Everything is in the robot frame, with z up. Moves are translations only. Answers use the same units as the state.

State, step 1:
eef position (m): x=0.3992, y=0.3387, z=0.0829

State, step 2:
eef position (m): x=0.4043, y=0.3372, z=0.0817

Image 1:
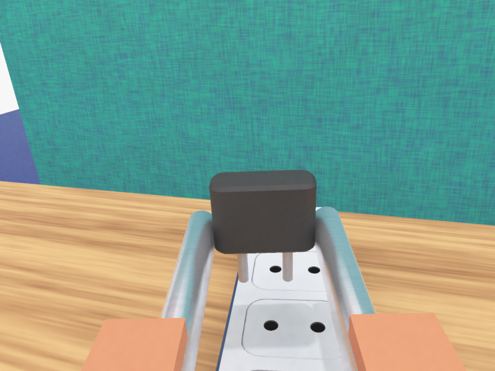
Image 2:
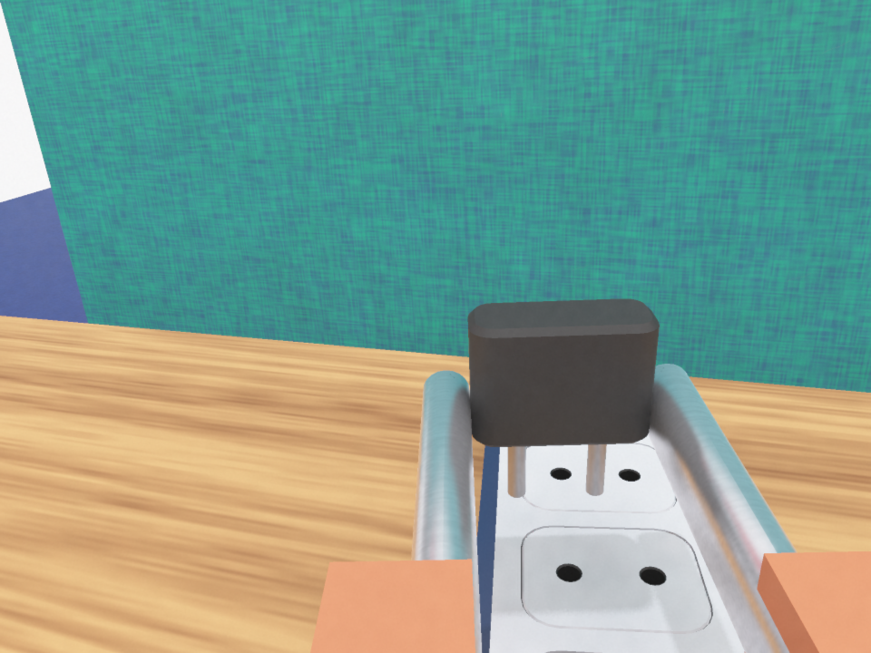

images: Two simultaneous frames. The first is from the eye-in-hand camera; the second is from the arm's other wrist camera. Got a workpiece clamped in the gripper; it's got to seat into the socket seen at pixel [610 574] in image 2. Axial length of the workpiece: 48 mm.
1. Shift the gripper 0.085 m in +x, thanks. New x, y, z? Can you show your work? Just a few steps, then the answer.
Now at x=0.4043, y=0.3372, z=0.0817
Move by x=0.0850, y=0.0000, z=0.0000
x: 0.4043 + 0.0850 = 0.4893
y: 0.3372 + 0.0000 = 0.3372
z: 0.0817 + 0.0000 = 0.0817
Answer: x=0.4893, y=0.3372, z=0.0817
